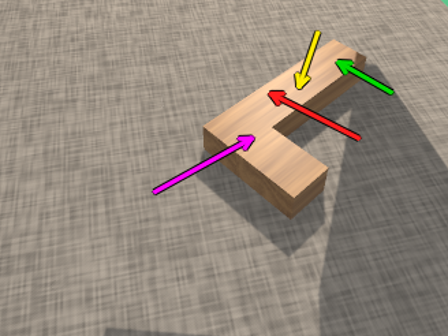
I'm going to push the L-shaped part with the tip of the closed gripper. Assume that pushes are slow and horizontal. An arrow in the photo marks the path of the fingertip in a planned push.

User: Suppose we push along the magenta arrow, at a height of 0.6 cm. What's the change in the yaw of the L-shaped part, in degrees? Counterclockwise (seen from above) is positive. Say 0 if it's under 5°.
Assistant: 0
